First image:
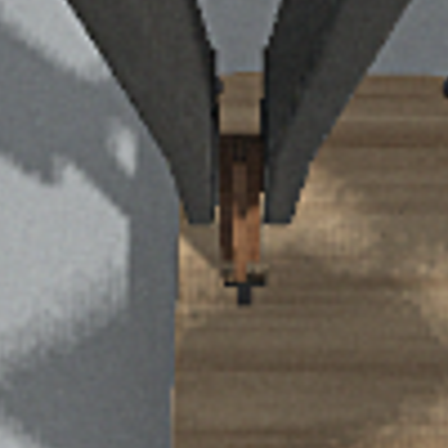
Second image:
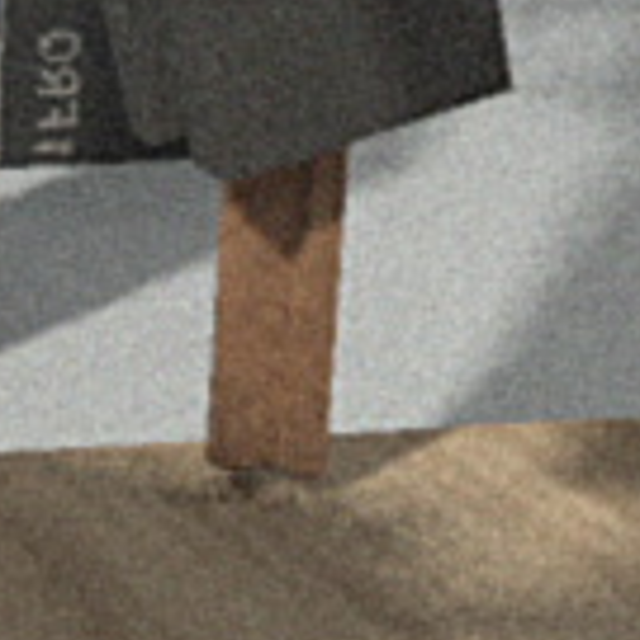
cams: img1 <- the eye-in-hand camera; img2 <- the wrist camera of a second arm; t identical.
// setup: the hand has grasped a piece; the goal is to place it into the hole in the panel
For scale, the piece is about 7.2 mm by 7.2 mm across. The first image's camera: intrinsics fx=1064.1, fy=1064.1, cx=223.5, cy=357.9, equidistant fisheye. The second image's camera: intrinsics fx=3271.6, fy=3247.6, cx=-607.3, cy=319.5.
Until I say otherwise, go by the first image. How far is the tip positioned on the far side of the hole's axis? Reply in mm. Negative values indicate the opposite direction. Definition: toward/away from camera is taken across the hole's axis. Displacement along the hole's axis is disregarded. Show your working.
The first image: tip at [240, 268], hole at [245, 287]
The second image: tip at [257, 466], hole at [220, 493]
Let g be the gap along the axis, d the offset away from the first image's camera, and s the offset to the right in the first image
s ≈ -0.9 mm
In the first image it looks 3.5 mm out along the axis: 0.56 g + 0.83 d = 3.5
In the second image it looks 2.2 mm out along the axis: 0.95 g + 0.12 d - 0.28 s = 2.2
Solving: g = 1.7 mm, d = 3.1 mm
=> 3.1
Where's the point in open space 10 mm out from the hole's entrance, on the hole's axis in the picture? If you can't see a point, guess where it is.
[245, 256]
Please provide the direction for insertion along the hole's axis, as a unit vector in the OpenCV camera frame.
[0.01, 0.50, 0.86]
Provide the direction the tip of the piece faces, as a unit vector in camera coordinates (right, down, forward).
[0.01, 0.50, 0.86]
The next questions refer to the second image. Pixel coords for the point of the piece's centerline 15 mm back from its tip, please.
[270, 266]
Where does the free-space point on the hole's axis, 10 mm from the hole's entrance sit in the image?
[228, 361]
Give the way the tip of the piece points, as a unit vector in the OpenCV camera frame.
[0.01, 0.96, 0.26]
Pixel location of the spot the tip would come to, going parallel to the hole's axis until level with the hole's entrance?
[255, 487]
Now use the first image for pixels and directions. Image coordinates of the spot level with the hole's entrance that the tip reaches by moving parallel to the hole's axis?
[240, 273]
